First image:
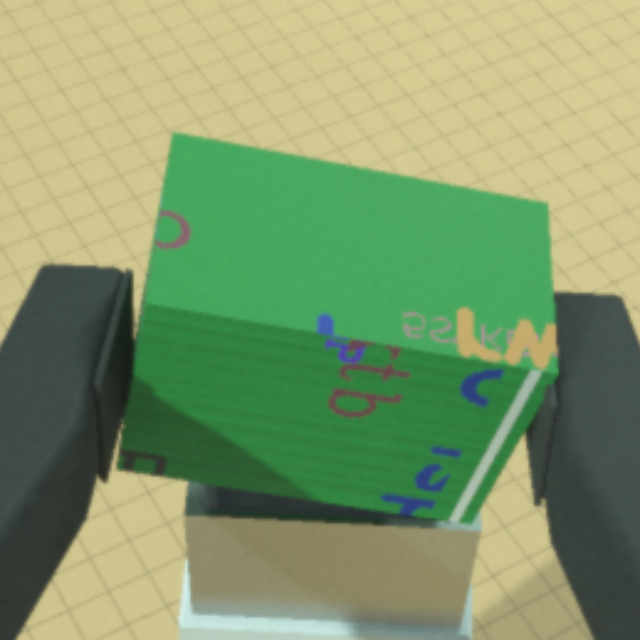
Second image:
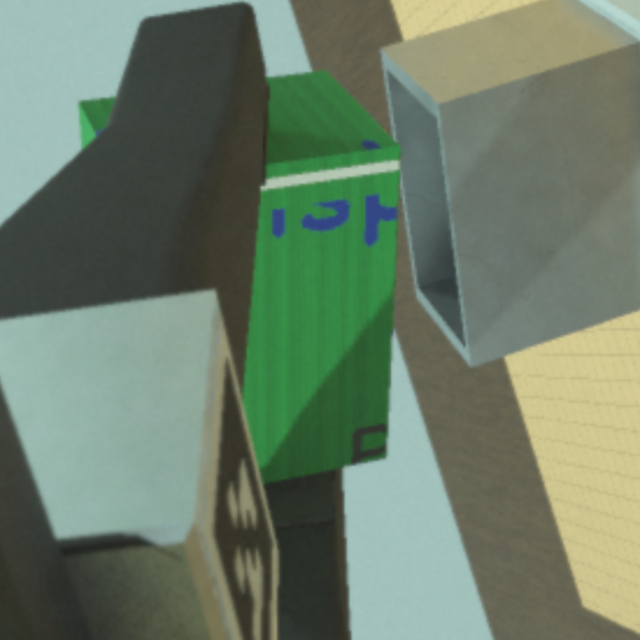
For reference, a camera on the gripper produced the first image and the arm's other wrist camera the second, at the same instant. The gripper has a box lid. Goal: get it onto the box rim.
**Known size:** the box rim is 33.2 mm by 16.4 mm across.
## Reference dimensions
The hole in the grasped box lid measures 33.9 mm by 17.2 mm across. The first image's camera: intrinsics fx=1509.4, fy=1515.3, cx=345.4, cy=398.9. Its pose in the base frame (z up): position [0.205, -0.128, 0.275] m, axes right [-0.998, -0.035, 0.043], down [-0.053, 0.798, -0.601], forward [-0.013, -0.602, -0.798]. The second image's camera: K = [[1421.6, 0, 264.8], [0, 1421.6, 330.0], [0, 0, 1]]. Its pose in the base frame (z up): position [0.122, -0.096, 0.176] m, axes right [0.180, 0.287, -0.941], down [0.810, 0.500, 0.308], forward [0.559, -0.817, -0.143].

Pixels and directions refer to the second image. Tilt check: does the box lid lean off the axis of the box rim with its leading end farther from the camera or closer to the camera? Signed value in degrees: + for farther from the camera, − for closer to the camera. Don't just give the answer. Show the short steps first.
Leading end at (358, 265)
10 mm back along its center line: (273, 279)
If it were straight, that would be at (274, 292)
The difference has a component of 1.6 px closer to the camera
At about 1.43 px/mm, that's 1.6 / 1.43 = 1.1 mm
Its back end leans asin(1.1 / 10) = 6° that way, so its leading end points farther from the camera
So: 6
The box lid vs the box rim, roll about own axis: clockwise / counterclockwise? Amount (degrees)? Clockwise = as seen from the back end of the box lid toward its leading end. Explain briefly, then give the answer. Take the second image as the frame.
Across its leading end, its midline runs from (353, 406) to (363, 105)
Matched to the box rim, that would run from (353, 406) to (363, 105)
So it's rolled about 0°
So: 0°
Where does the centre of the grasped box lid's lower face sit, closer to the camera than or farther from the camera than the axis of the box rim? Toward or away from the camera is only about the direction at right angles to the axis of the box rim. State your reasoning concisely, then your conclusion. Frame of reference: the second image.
The second image: leading end at (358, 265), box rim at (426, 210)
The first image: leading end at (301, 415), box rim at (335, 462)
Let g be the gap along the axis, d the offset away from the second image's camera, and s the offset downward in the second image
s ≈ 3.5 mm
In the second image it looks 9.0 mm out along the axis: 0.96 g + 0.27 d = 9.0
In the first image it looks -4.0 mm across the axis (right is positive): -0.55 d - 0.84 s = -4.0
Solving: g = 8.8 mm, d = 1.9 mm
So: farther
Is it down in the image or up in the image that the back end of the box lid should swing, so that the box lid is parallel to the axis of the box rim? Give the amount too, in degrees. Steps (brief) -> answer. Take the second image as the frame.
Leading end at (358, 265)
10 mm back along its center line: (273, 279)
If it were straight, that would be at (274, 292)
The difference has a component of 12.9 px up in the image
At about 9.06 px/mm, that's 12.9 / 9.06 = 1.4 mm
Its back end leans asin(1.4 / 10) = 8° that way, so its leading end points down in the image
So: 8° down
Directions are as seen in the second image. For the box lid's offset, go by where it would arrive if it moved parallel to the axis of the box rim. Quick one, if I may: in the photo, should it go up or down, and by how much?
Up, 3.5 mm
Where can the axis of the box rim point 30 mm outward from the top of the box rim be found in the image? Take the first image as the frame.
(346, 288)
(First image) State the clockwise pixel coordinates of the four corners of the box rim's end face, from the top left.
(197, 396), (478, 412), (481, 530), (183, 515)
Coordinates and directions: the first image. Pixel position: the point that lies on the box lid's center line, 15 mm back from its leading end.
(331, 333)
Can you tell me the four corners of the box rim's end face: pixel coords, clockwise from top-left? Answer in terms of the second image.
(380, 48), (438, 103), (471, 367), (416, 297)
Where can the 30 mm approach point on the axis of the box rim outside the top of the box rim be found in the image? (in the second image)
(170, 292)
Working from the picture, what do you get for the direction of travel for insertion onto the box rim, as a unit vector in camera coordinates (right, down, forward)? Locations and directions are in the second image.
[0.94, -0.31, 0.14]
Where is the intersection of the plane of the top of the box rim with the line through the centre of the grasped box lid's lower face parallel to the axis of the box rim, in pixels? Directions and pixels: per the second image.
(431, 241)
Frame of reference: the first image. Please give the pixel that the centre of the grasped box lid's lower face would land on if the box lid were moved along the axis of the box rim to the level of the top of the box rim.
(300, 461)
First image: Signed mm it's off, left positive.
4.0 mm
